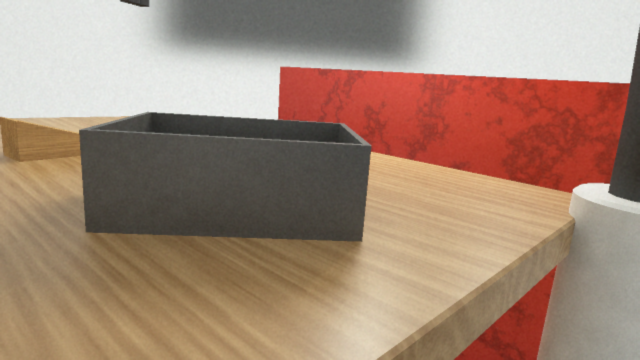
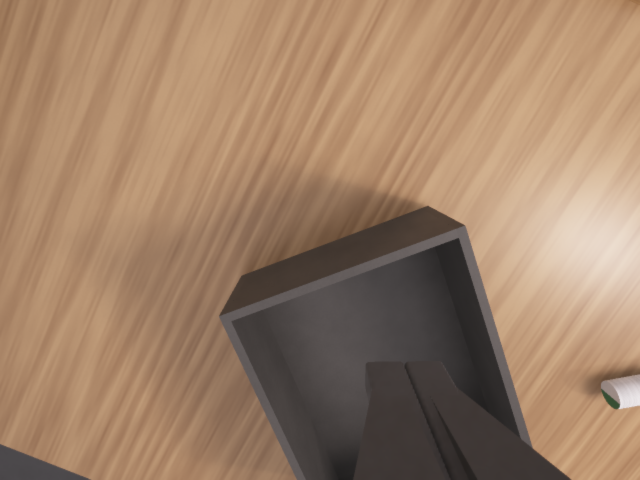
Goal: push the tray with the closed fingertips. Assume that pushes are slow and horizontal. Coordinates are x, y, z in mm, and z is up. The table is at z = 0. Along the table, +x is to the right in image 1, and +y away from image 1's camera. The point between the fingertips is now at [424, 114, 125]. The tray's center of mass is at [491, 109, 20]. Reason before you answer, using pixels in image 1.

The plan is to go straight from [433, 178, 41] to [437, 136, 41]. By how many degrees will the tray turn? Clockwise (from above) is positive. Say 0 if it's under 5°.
Center of mass: [239, 178]
Path: [184, 128] to [170, 136]
Looking along the push, its line passes 52 mm right of the center of mass.
Pushing on the right turns it counterclockwise.
Answer: -17
